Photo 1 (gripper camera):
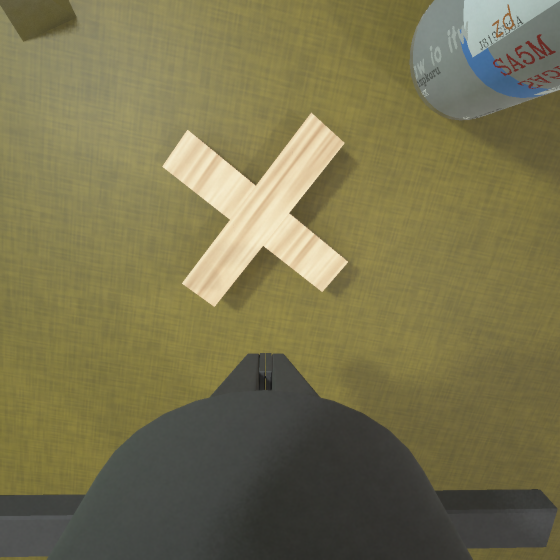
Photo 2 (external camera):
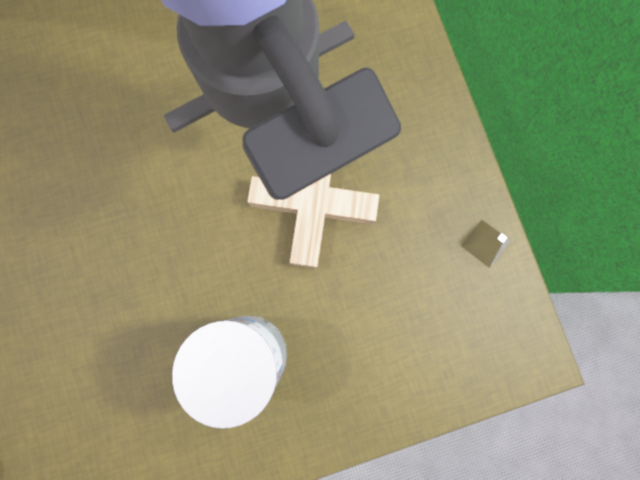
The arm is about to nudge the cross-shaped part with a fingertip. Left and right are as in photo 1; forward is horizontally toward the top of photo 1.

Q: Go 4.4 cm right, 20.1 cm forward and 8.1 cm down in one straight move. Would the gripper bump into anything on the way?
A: Yes
